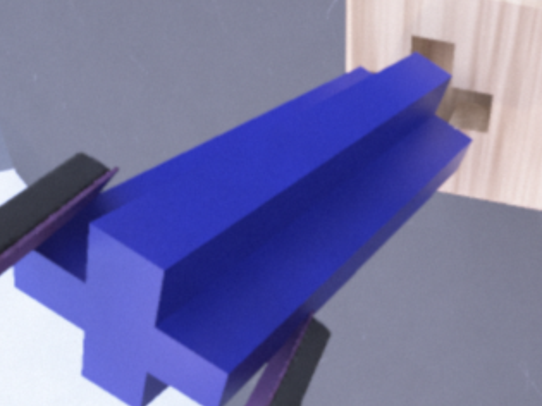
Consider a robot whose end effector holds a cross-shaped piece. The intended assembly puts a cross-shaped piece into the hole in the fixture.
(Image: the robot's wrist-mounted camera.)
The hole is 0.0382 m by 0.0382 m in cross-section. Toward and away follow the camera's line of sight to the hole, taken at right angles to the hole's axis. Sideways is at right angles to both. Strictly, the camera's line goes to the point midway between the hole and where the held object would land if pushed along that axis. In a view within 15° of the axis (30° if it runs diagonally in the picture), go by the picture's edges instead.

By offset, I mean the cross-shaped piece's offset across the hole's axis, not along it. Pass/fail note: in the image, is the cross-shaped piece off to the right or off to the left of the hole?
Off to the left
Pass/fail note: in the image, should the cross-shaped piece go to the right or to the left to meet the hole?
To the right
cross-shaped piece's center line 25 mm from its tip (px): (365, 151)
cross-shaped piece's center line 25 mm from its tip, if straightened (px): (386, 157)
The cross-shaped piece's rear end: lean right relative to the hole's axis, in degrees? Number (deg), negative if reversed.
-11.8
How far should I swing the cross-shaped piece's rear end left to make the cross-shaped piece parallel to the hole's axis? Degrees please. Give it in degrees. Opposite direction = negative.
-11.8
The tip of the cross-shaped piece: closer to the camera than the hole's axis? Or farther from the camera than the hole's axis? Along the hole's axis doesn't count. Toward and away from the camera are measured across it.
farther
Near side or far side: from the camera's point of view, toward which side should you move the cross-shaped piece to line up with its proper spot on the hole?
Near side
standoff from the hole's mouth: 13 mm
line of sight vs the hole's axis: 24.5°
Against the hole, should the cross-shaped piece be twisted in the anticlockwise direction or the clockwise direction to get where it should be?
anticlockwise
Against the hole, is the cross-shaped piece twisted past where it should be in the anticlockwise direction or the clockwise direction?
clockwise
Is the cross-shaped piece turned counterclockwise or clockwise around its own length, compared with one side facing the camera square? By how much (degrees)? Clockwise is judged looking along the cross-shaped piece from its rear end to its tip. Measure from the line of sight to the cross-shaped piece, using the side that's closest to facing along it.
25.3° counterclockwise
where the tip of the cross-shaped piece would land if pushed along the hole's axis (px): (420, 102)
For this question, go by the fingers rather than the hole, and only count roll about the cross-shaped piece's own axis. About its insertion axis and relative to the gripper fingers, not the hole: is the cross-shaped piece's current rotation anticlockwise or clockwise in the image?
anticlockwise
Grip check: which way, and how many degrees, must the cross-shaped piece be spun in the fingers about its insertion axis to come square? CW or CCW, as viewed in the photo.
CW 21.2°
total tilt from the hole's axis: 12.8°
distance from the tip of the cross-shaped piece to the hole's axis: 2 mm
